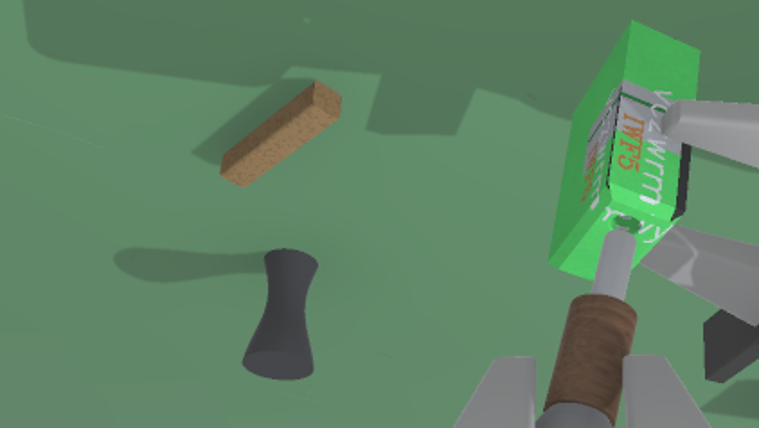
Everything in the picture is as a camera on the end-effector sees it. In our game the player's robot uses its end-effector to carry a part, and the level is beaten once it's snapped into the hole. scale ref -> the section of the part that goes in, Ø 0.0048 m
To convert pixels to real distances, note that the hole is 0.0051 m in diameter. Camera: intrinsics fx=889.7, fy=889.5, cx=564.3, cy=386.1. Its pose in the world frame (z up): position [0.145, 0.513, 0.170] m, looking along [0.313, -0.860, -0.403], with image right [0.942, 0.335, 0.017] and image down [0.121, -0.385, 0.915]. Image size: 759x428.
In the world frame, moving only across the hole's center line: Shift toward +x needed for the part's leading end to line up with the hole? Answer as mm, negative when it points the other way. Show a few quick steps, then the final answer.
Move to the right ≈ 0.4 mm, along [0.94, 0.32, 0.15]
Move further from the camera ≈ 16.0 mm, along [0.32, -0.95, 0.05]
x: 0.4 × 0.94 + 16.0 × 0.32 = 5.5 mm
Answer: +5.5

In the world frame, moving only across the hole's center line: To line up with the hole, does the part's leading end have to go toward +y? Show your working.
Move to the right ≈ 0.4 mm, along [0.94, 0.32, 0.15]
Move further from the camera ≈ 16.0 mm, along [0.32, -0.95, 0.05]
y: 0.4 × 0.32 + 16.0 × -0.95 = -15.1 mm
Answer: no

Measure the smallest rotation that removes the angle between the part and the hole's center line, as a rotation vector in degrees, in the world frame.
[-2, 4, 0]

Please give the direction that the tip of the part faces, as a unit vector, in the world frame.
[0.23, 0.03, -0.97]

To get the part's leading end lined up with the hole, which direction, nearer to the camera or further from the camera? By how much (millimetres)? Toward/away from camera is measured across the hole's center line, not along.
further, 16.0 mm

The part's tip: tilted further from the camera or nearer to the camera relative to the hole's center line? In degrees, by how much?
0°

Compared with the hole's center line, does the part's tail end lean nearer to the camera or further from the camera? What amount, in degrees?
0°

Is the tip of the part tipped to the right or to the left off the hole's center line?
right

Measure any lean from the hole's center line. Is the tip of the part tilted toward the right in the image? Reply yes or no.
yes

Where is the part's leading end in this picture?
(620, 239)

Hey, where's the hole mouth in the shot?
(625, 226)

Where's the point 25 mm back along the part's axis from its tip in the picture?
(585, 392)

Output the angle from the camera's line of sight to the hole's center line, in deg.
53°

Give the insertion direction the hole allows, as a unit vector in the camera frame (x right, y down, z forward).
[0.13, -0.88, 0.45]

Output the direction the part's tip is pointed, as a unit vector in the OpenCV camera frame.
[0.21, -0.87, 0.44]

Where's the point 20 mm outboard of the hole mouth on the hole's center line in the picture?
(612, 328)

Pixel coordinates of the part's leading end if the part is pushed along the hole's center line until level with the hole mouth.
(631, 160)

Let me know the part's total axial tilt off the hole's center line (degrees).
5°
